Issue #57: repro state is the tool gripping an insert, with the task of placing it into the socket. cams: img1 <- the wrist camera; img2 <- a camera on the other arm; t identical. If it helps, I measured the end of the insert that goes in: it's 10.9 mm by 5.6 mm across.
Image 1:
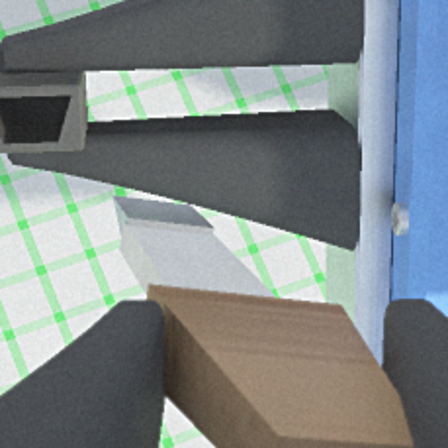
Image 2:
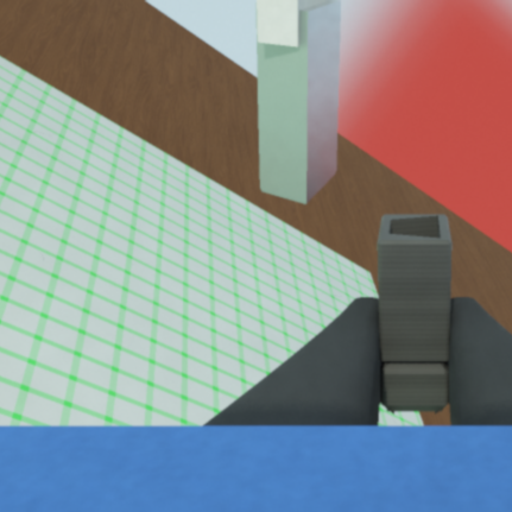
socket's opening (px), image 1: (29, 120)
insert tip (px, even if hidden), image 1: (148, 219)
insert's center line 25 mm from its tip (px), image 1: (178, 257)
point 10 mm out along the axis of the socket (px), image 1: (24, 134)
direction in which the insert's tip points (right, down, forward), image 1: [-0.22, -0.30, 0.93]
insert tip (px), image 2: (296, 185)
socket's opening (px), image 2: (414, 226)
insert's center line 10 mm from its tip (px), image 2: (297, 88)
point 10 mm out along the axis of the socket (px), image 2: (414, 147)
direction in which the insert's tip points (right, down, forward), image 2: [-0.08, 0.86, 0.50]
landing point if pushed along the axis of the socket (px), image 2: (301, 260)
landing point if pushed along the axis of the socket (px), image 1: (147, 204)
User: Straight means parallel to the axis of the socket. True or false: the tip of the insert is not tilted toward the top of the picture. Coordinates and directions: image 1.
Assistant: True
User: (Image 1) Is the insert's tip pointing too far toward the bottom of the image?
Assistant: Yes
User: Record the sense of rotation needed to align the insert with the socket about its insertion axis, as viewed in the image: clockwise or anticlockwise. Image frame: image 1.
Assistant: anticlockwise
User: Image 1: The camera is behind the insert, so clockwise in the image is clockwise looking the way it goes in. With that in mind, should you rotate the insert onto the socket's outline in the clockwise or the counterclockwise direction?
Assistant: Rotate it in the counterclockwise direction.
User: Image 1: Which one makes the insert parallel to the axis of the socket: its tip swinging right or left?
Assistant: right
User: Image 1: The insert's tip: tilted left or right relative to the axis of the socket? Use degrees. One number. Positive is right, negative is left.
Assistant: -7
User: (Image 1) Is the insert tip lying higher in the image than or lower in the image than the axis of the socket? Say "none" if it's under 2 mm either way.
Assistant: lower
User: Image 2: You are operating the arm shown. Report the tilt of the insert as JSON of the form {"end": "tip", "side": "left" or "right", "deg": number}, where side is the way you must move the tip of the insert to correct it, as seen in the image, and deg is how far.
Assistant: {"end": "tip", "side": "right", "deg": 4}
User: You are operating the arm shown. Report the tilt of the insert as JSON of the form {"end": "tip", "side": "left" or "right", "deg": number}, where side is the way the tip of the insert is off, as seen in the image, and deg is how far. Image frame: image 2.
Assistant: {"end": "tip", "side": "left", "deg": 4}
